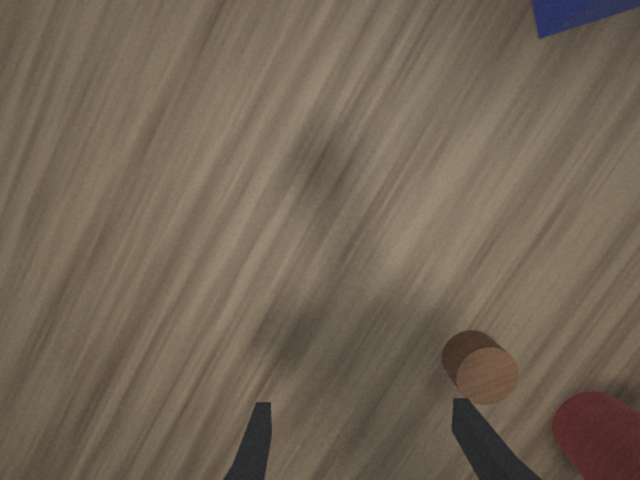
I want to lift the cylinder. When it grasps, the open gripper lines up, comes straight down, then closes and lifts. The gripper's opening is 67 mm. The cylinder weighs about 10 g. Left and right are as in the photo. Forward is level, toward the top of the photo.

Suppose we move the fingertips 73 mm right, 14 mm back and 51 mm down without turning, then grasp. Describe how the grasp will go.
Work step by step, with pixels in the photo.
Open fingertips: [421, 372] and [545, 370]
Their height above the table: 15 mm
Way in: clear.
The fingers overlap it by 5 mm from their tips.
Width at the pads: 31 mm
Once gripped, the pads press on it head-on.
Weight: about 10 g
Center of mass: [477, 366], 0 mm horizontally from the middle of where it's gripped
The pads can hold that.
Answer: It's held firmly, and lifts cleanly.

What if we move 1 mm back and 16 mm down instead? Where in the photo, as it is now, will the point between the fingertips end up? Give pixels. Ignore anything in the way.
[356, 391]

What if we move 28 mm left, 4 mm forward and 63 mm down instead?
[296, 331]
